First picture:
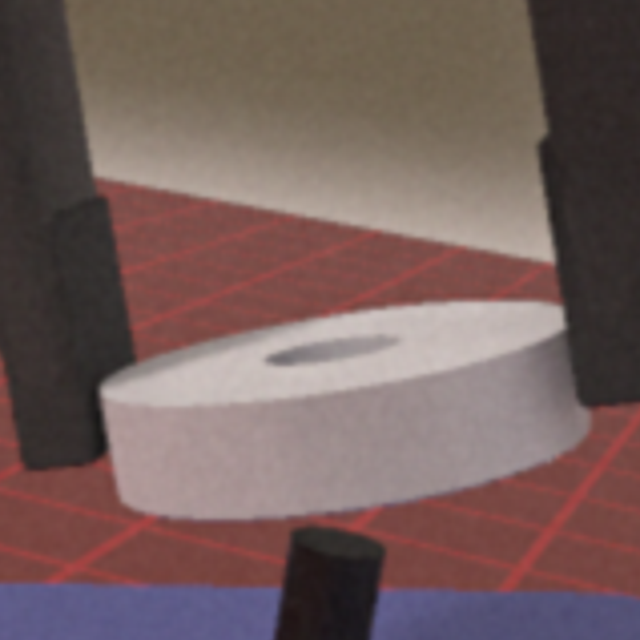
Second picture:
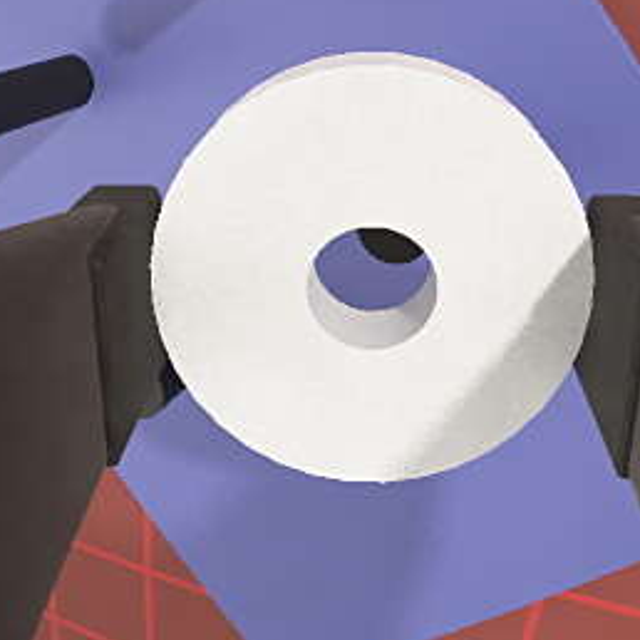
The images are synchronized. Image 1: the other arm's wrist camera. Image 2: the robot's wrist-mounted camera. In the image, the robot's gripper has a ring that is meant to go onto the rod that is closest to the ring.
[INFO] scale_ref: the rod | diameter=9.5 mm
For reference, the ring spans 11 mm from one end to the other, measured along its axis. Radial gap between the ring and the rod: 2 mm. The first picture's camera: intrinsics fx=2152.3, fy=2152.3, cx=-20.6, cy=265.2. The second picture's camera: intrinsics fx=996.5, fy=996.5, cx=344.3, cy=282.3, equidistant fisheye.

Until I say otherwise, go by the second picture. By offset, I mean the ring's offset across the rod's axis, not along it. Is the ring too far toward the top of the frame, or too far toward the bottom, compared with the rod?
Too far toward the bottom
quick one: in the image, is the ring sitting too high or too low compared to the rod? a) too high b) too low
b
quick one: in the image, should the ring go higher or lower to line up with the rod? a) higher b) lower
a
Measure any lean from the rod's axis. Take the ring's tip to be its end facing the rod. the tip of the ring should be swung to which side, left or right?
right
